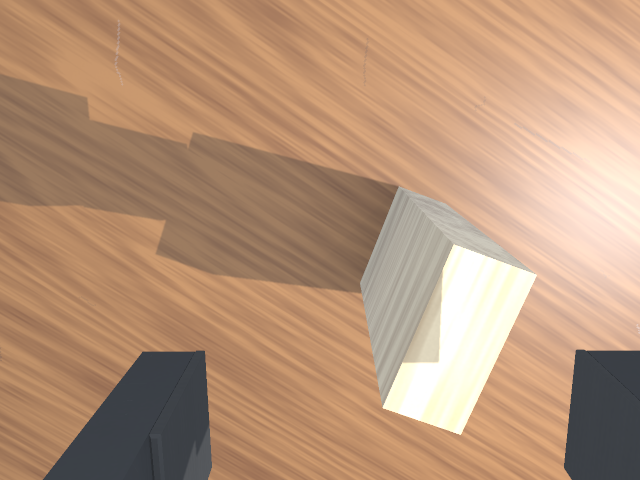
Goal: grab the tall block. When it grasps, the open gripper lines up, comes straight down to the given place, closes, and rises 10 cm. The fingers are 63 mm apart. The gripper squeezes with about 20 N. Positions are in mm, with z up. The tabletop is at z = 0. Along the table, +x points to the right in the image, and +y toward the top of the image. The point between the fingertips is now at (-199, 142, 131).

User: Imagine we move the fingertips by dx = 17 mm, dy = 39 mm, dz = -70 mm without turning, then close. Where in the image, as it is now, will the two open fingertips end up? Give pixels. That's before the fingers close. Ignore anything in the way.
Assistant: (313, 157) and (536, 155)

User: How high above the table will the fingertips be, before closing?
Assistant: 61 mm

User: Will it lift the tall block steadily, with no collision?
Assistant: No.

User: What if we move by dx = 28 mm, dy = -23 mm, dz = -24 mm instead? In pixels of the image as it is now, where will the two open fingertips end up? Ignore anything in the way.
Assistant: (356, 445) and (636, 445)

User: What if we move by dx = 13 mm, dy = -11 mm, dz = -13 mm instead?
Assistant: (288, 426) and (601, 426)

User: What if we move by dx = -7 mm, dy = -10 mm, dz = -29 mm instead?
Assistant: (209, 383) and (481, 383)

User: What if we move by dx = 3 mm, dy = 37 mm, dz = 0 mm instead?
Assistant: (216, 203) and (610, 201)

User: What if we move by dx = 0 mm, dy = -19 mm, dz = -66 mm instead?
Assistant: (258, 352) and (468, 352)

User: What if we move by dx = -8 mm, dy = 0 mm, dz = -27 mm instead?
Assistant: (198, 346) and (481, 346)
